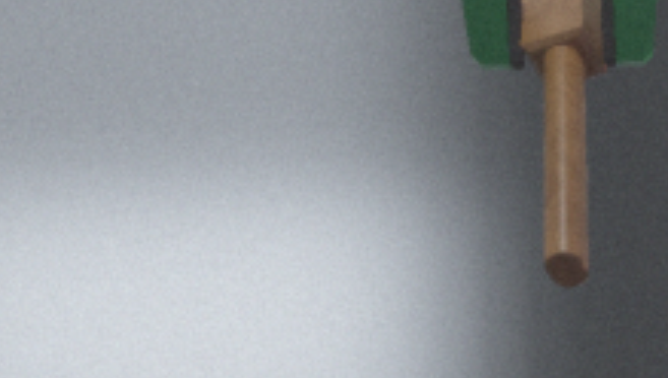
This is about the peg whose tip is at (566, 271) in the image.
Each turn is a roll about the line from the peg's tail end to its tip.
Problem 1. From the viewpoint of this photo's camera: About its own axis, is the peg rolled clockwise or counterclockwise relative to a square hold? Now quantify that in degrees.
counterclockwise, 20 degrees
